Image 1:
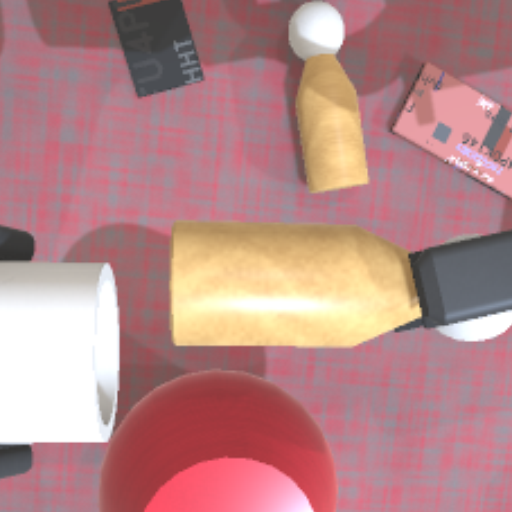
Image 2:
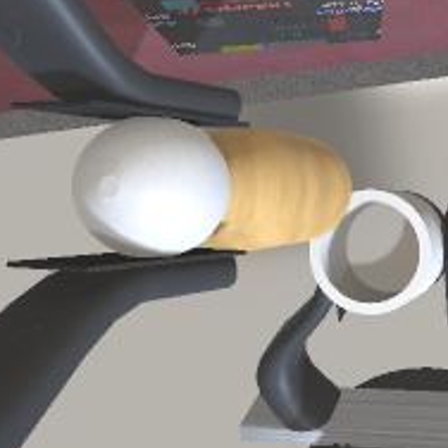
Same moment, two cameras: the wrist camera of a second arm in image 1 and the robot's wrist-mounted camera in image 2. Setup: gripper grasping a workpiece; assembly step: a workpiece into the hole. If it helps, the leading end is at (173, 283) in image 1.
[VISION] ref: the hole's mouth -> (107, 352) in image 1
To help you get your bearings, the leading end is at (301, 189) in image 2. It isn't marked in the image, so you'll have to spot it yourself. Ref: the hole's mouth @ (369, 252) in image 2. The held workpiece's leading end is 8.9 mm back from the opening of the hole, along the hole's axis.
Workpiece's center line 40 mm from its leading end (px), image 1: (402, 286)
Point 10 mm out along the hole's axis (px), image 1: (175, 353)
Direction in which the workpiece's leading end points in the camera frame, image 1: [-0.99, -0.01, -0.10]
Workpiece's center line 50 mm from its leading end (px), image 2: (164, 187)
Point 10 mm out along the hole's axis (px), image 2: (355, 255)
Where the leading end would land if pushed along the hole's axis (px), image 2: (317, 189)
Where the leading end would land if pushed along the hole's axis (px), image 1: (119, 282)
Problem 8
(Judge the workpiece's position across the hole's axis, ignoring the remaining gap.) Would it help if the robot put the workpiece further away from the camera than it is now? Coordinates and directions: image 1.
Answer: No
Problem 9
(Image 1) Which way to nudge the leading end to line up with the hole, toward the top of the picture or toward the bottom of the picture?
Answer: Down
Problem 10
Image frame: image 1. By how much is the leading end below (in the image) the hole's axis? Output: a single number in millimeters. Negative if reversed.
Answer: -11.2
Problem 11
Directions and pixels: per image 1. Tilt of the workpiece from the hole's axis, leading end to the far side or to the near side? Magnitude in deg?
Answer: 0°
